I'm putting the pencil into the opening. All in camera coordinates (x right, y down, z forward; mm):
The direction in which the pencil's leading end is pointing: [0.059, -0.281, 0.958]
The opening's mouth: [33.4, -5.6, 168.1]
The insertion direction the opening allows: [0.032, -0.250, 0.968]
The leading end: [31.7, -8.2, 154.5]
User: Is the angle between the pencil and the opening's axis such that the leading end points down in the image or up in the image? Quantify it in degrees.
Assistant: up, 2°
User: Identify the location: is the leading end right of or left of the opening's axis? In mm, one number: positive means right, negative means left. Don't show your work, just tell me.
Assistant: -1.3
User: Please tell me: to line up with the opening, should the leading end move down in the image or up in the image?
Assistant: down
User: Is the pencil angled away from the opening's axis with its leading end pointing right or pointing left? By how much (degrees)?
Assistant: right, 2°
